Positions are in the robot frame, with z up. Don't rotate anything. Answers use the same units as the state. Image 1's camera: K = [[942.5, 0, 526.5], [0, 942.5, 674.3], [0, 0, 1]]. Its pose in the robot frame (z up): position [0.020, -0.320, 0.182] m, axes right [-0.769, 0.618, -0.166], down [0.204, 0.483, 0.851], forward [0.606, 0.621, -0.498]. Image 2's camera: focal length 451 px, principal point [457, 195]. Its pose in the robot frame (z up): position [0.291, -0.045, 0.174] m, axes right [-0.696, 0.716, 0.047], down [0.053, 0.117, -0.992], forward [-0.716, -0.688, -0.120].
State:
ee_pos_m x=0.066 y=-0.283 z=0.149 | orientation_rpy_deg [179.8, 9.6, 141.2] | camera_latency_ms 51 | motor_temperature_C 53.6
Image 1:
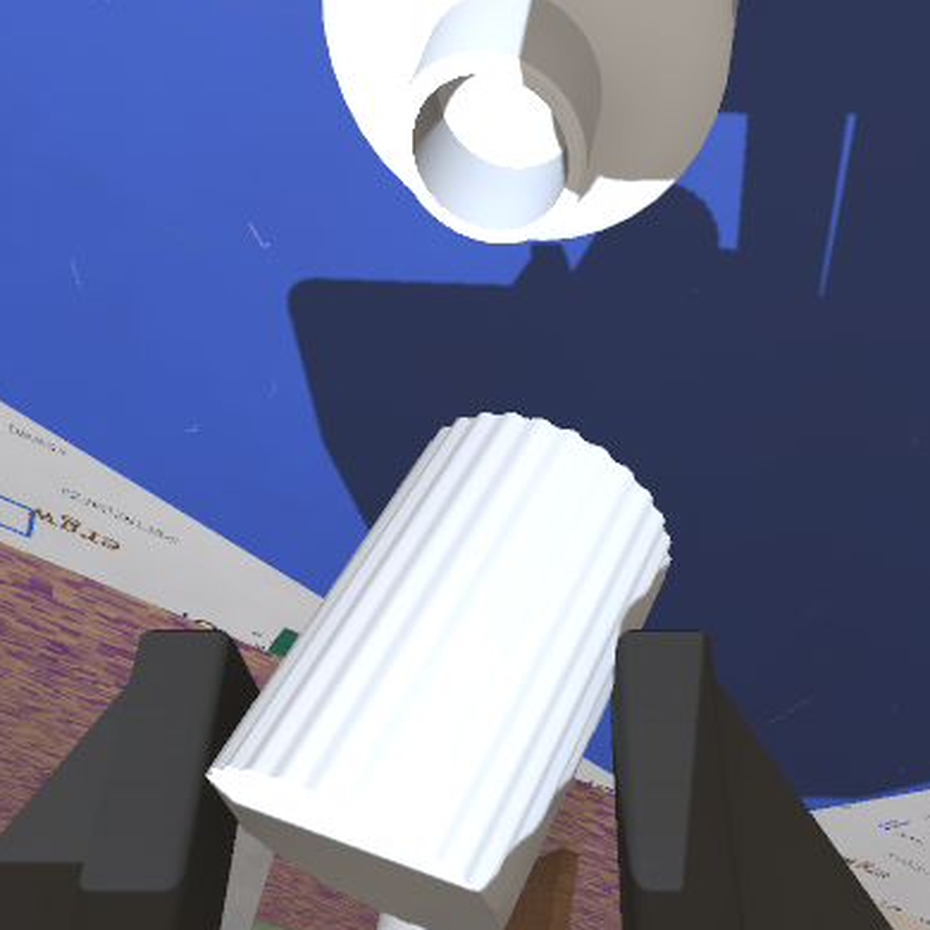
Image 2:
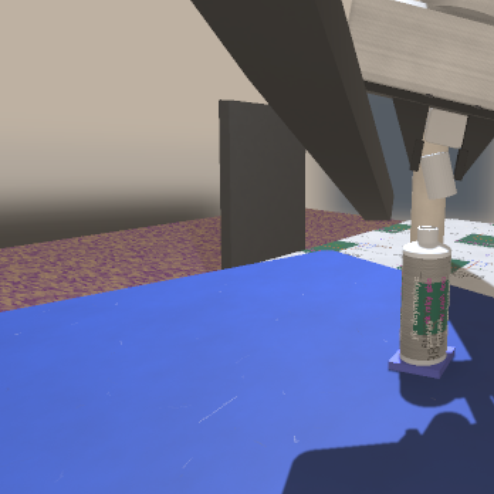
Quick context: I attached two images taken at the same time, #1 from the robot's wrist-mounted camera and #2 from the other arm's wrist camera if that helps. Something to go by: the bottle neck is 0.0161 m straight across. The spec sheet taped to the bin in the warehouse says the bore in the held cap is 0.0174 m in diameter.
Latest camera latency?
51 ms
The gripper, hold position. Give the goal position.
x=0.066 y=-0.283 z=0.149
